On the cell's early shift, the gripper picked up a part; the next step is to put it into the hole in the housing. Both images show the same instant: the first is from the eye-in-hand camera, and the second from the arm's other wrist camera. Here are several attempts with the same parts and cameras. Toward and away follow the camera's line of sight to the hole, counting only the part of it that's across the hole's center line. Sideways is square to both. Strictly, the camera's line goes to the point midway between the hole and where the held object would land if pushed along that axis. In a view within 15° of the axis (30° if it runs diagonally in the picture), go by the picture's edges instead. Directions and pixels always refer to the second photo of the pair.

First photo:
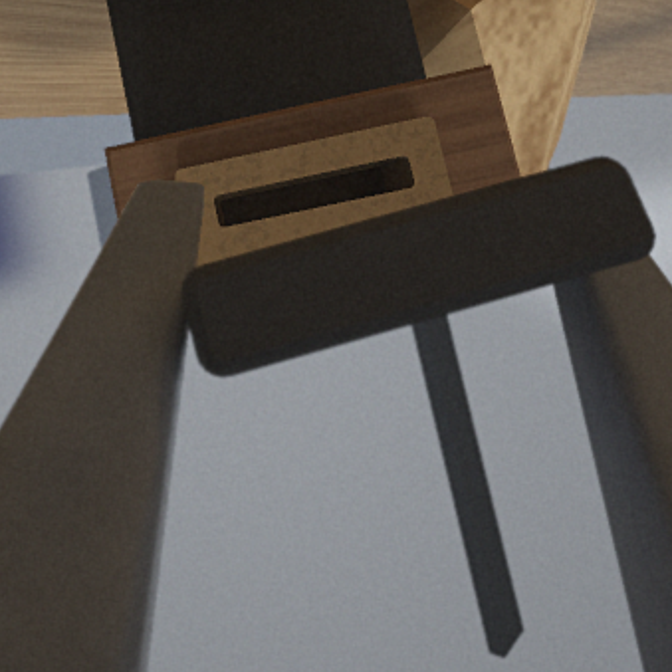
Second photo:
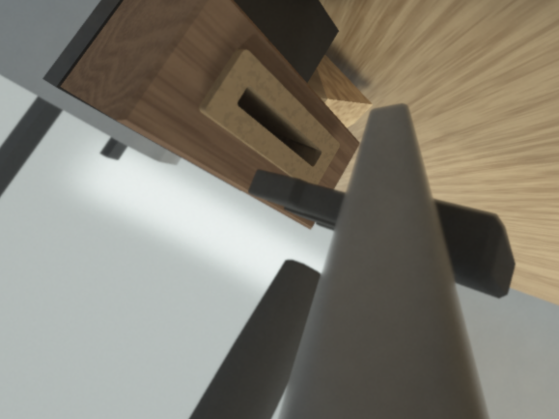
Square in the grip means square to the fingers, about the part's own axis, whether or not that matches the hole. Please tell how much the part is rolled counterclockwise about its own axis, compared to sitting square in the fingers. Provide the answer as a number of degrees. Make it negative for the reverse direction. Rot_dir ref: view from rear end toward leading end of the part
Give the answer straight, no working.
20
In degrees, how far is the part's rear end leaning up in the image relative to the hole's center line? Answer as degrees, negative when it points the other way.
8
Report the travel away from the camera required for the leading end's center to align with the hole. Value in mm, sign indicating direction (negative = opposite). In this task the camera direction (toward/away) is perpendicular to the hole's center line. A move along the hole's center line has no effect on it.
3.4
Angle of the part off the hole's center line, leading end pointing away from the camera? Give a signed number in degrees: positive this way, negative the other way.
-6
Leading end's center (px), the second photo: (294, 201)
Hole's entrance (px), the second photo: (285, 131)
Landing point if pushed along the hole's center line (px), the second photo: (250, 178)

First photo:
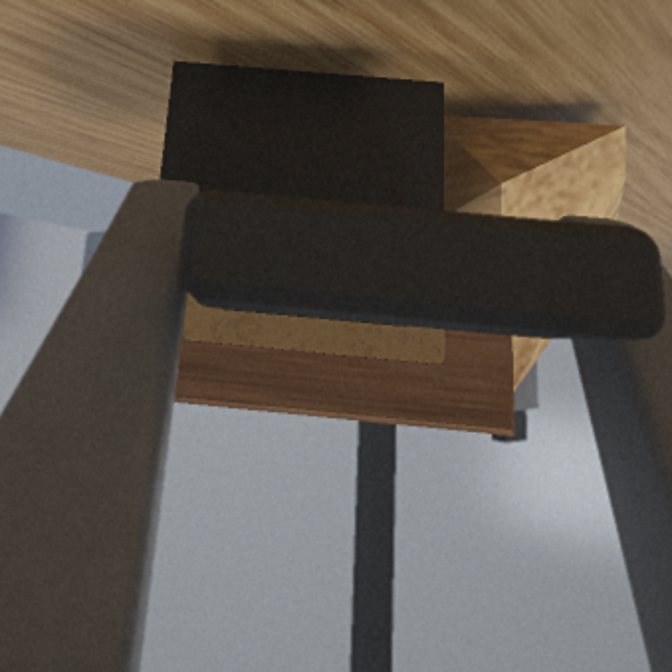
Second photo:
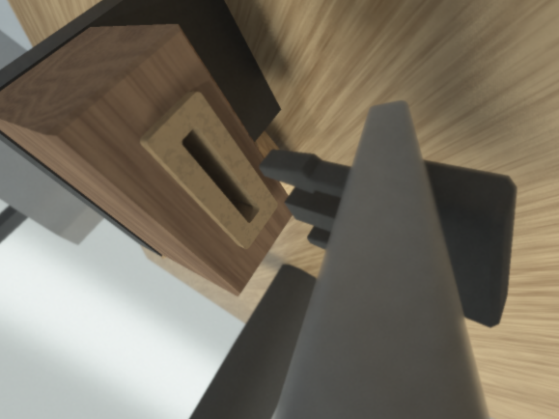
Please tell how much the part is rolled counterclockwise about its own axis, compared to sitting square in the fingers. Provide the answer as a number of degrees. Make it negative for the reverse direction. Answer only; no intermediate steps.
0
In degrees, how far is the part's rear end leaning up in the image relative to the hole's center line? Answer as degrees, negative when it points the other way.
0
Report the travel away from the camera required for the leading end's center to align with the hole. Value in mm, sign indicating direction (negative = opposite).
0.0
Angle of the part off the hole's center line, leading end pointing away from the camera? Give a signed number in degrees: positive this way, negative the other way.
0
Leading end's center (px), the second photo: (293, 201)
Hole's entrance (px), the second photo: (225, 180)
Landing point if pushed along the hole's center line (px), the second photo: (225, 180)

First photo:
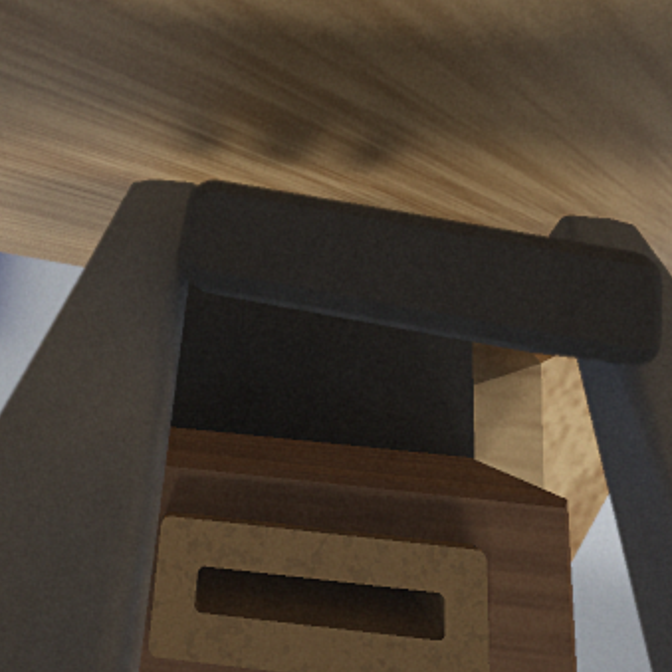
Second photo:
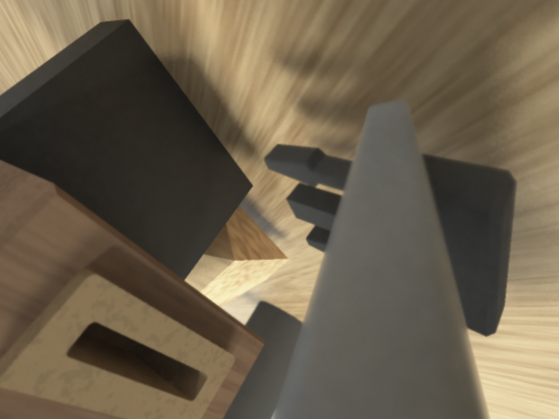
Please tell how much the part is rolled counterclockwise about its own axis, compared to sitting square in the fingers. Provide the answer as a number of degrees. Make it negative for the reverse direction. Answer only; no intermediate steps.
-5
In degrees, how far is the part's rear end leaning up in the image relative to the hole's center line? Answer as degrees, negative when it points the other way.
-3
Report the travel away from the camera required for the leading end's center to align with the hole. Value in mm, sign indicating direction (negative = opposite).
-5.7
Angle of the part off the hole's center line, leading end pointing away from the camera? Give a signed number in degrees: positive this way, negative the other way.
1
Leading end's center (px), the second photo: (295, 199)
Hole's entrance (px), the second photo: (150, 367)
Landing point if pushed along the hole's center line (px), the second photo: (269, 192)

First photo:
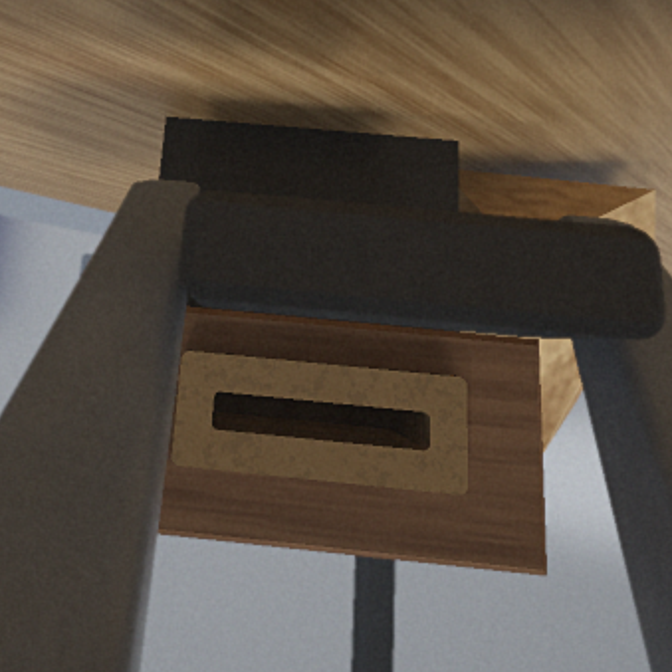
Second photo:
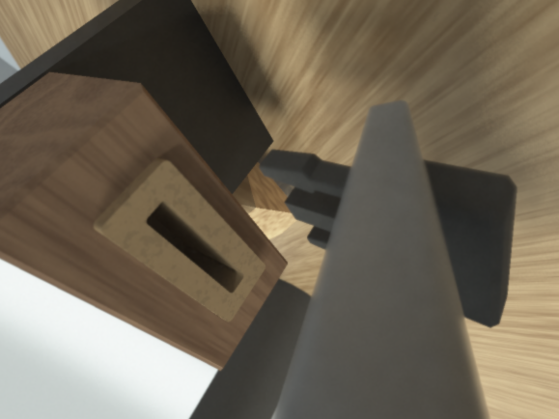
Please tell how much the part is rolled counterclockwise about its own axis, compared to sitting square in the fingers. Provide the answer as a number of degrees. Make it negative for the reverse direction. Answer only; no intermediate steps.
0
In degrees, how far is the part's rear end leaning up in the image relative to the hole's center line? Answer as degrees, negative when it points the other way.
0
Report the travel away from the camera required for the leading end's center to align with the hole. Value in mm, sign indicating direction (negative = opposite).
-4.1
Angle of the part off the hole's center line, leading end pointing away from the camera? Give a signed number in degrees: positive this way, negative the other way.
0
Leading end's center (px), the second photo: (293, 201)
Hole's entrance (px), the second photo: (202, 252)
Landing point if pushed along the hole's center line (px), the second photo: (249, 187)

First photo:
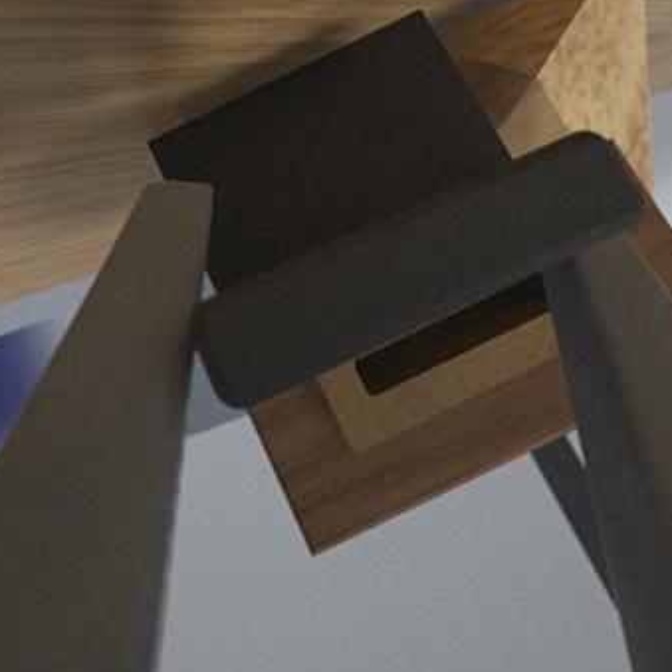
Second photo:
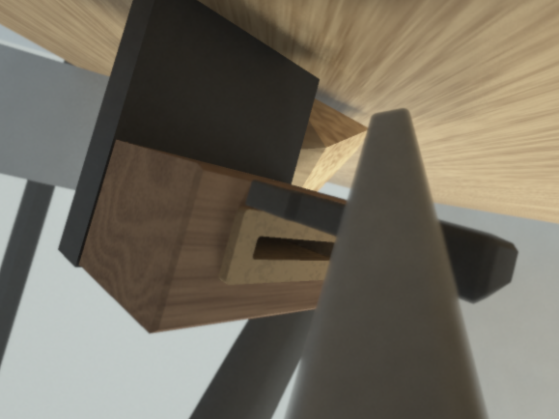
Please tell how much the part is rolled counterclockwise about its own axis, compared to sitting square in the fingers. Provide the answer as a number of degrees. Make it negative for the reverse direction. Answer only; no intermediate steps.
29
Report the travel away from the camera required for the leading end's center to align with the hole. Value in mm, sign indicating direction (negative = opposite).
13.3
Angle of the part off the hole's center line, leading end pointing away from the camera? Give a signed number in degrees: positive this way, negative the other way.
-6
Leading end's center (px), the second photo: (294, 202)
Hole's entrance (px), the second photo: (302, 250)
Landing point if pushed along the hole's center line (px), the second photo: (275, 196)
